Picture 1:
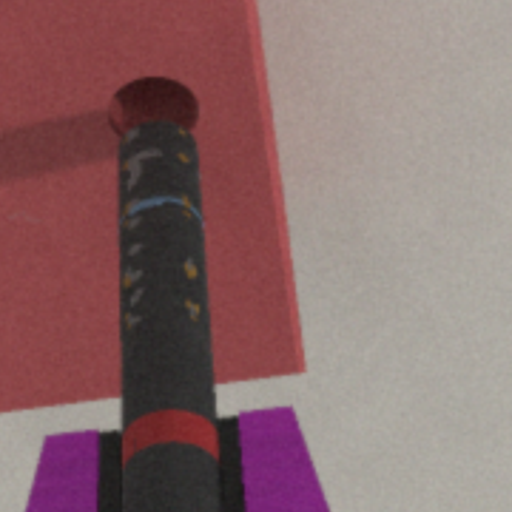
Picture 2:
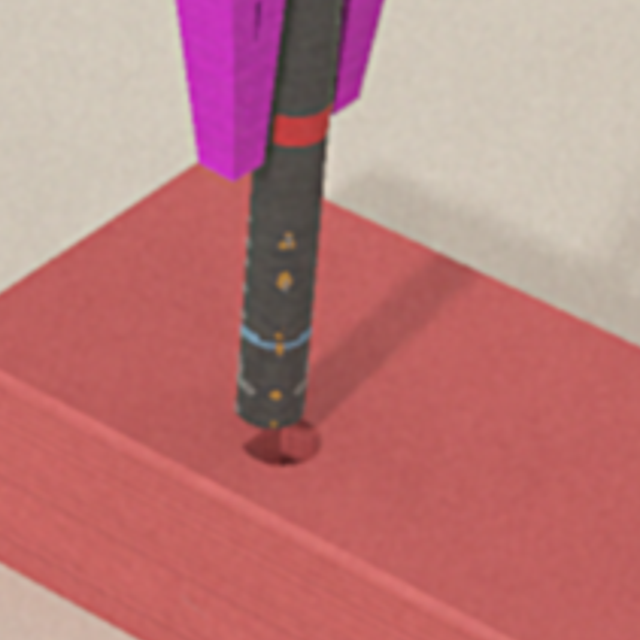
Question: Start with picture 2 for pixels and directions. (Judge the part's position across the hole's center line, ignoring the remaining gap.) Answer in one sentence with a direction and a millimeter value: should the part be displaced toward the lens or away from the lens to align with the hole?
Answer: It should be displaced 1.1 mm toward the lens.
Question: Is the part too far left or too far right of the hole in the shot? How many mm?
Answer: Left, 1.4 mm
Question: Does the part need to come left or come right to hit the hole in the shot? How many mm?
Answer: Right, 1.4 mm
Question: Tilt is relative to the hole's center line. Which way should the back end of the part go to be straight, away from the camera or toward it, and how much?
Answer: Away from the camera, 2 degrees.
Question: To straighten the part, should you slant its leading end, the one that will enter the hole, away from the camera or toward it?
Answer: toward
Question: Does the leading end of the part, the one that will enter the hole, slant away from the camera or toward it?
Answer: away
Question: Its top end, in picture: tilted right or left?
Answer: right
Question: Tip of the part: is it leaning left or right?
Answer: Left.
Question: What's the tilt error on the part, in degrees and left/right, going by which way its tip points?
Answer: 2° left
